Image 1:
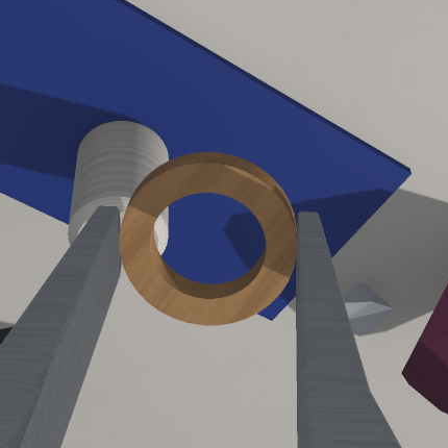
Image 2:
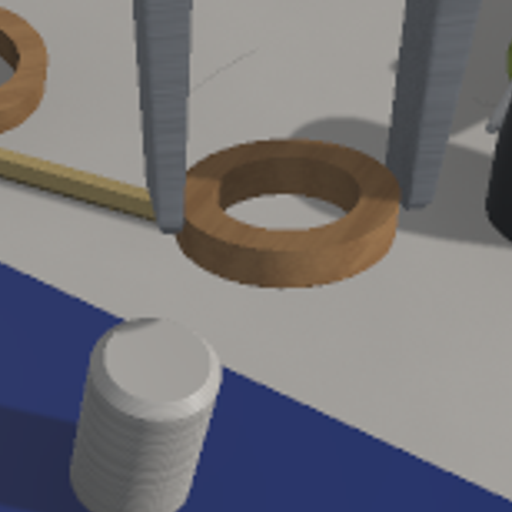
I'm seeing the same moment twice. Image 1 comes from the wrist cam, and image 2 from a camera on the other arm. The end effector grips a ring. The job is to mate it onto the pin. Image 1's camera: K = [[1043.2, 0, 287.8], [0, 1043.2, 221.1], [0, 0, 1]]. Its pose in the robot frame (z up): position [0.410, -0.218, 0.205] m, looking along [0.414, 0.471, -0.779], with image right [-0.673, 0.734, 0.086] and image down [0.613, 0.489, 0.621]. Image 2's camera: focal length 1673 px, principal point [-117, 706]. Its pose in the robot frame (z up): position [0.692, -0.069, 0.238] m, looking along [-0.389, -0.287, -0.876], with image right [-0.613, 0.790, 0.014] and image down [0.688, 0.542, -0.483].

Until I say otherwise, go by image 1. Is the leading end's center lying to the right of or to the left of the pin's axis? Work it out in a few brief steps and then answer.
Leading end at [210, 233], pin at [117, 242]
Gap along the axis ≈ 13.9 mm
Pushed straight on, it lands at [208, 190]
Its miss has a component of 90.0 px to the right
Scale that way ≈ 4.91 px/mm
Offset = 90.0 / 4.91 = 18.3 mm
Answer: Right
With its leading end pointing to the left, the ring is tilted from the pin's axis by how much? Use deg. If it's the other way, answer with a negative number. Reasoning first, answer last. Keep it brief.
Leading end at [210, 233]
10 mm back along its center line: [206, 254]
If it were straight, that would be at [212, 267]
The difference has a component of 5.9 px to the left
At about 5.46 px/mm, that's 5.9 / 5.46 = 1.1 mm
Its rear end leans asin(1.1 / 10) = 6° that way, so its leading end points to the right
Answer: -6
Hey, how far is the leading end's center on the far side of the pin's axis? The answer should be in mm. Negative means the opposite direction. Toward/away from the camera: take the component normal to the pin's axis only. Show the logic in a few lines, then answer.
Image 1: leading end at [210, 233], pin at [117, 242]
Image 2: leading end at [283, 230], pin at [157, 359]
Let g be the gap along the axis, d the offset away from image 1's camera, and s the offset to the right in image 1
s ≈ 18.3 mm
In image 1 it looks -2.7 mm out along the axis: 0.64 g + 0.77 d - 0.05 s = -2.7
In image 2 it looks 22.7 mm out along the axis: 0.66 g - 0.72 d + 0.19 s = 22.7
Solving: g = 13.9 mm, d = -13.9 mm
Answer: -13.9
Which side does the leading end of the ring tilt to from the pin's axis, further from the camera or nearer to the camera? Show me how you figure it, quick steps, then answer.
If it were straight, the ring would be seen about 39° from end-on
It's seen about 24° from end-on
Its rear end leans 39 - 24 = 15° nearer to the camera, so its leading end points further from the camera
Answer: Further
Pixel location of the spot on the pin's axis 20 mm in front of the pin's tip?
[113, 307]
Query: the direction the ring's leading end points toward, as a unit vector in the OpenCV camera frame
[0.00, -0.38, 0.92]
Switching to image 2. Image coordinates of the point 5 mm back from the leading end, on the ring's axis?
[286, 200]
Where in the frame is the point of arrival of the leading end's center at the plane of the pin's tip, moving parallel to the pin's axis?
[264, 294]
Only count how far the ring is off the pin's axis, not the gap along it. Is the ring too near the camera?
No
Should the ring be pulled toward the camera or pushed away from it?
pulled
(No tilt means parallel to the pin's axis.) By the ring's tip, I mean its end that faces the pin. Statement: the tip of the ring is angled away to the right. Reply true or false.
true
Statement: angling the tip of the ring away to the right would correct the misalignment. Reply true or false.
false
